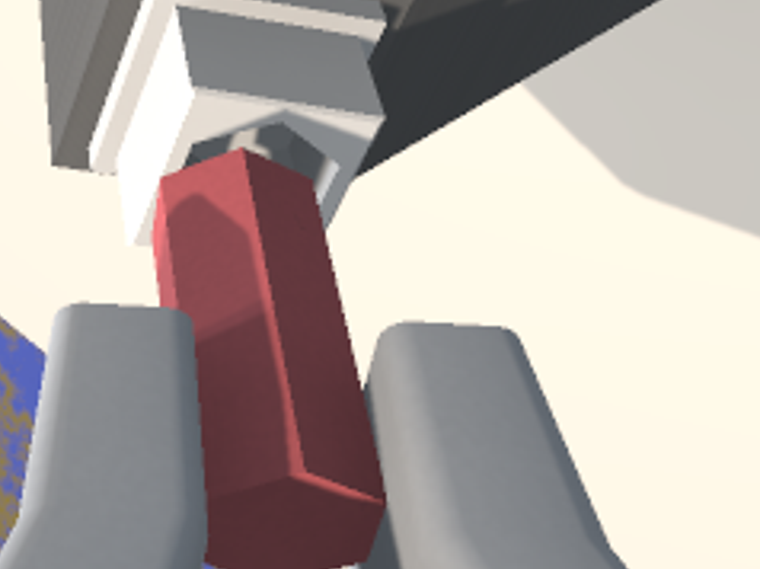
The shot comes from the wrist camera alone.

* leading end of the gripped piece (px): (230,208)
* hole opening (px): (252,186)
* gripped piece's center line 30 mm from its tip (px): (287,531)
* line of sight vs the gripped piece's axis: 48°
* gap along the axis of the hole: 6 mm
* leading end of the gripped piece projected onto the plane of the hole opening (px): (219,155)
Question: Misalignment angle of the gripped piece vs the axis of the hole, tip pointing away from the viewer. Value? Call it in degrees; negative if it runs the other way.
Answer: -2
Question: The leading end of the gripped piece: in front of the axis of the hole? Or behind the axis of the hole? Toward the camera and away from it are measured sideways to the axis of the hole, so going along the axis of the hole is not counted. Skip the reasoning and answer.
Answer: in front
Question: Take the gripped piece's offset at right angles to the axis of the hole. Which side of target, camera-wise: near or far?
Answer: Near.
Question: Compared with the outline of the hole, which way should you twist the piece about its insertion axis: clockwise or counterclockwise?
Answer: Twist it clockwise.
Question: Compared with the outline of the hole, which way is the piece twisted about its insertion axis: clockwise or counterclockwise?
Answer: It's twisted counterclockwise.
